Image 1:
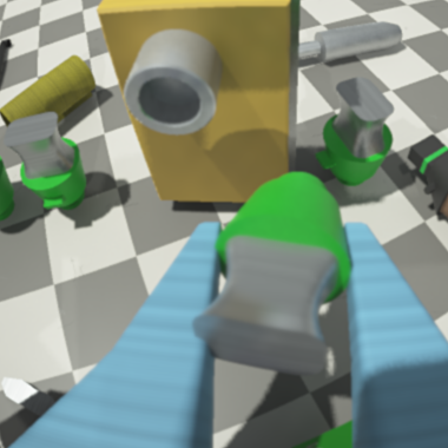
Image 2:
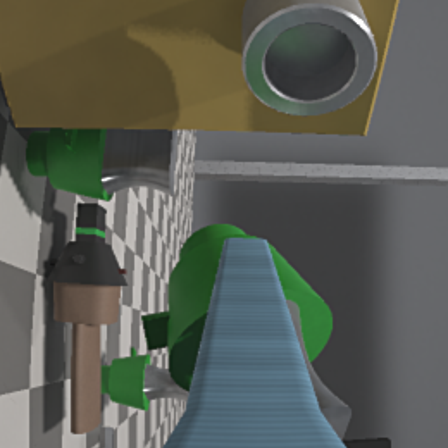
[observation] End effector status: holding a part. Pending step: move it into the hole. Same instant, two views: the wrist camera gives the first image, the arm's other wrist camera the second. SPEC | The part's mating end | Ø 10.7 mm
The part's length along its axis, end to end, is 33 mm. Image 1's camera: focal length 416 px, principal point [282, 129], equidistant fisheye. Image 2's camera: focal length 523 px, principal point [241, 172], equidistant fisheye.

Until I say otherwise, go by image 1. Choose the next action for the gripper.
Tilt the part's back end 14° right and 15° away from the camera, pivoting on its tip. Shift the part 26.2 mm left and 8.0 mm towards the camera. Then push it straight in.
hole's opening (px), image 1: [168, 103]
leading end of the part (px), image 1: [300, 194]
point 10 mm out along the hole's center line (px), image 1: [157, 142]
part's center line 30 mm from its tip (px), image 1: [263, 328]
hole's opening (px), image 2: [310, 65]
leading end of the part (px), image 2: [213, 250]
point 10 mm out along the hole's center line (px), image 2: [319, 113]
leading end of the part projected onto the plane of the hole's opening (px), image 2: [216, 190]
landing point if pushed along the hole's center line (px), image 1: [298, 146]
